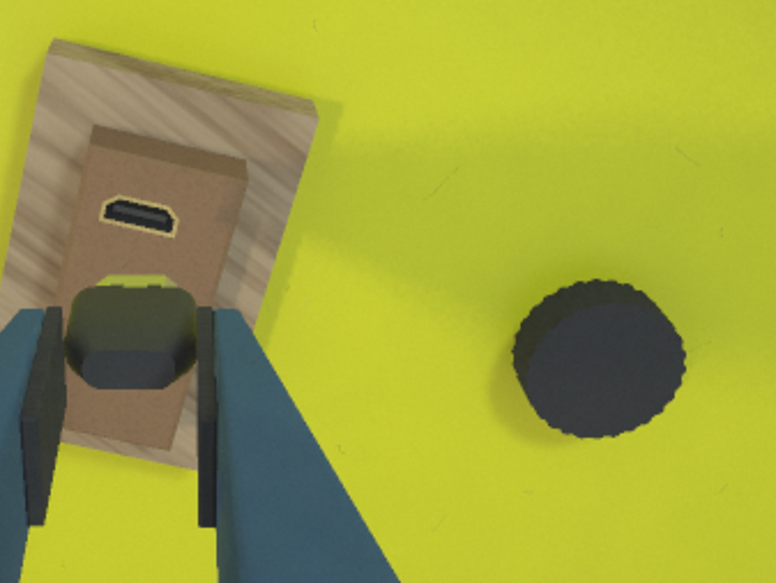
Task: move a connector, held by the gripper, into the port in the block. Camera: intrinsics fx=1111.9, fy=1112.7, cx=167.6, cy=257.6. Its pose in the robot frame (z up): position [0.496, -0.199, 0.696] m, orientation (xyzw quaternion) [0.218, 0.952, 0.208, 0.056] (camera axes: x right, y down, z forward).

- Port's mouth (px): [140, 215]
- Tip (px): [136, 286]
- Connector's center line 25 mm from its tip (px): [129, 362]
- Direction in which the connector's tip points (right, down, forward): [0.02, -0.43, 0.90]
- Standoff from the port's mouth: 41.7 mm
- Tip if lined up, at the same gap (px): [130, 308]
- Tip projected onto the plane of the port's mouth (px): [145, 196]
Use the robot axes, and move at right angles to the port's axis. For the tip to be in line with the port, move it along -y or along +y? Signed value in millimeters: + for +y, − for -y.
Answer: +3.2
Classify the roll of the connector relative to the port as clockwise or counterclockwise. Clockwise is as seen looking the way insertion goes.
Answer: Counterclockwise
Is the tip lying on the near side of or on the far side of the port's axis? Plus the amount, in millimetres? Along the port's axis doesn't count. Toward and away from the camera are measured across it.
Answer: Near side, 4.2 mm
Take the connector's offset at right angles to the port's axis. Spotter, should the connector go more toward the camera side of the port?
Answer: No
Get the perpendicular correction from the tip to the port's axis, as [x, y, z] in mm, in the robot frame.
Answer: [2.8, 3.2, 0.0]
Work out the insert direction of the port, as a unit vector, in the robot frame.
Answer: [0.00, 0.00, -1.00]
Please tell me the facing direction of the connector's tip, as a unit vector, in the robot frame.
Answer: [-0.01, -0.01, -1.00]
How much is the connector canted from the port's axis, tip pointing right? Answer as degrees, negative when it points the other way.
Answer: 0
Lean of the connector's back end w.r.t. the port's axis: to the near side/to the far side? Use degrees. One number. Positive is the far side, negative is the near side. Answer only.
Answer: +1
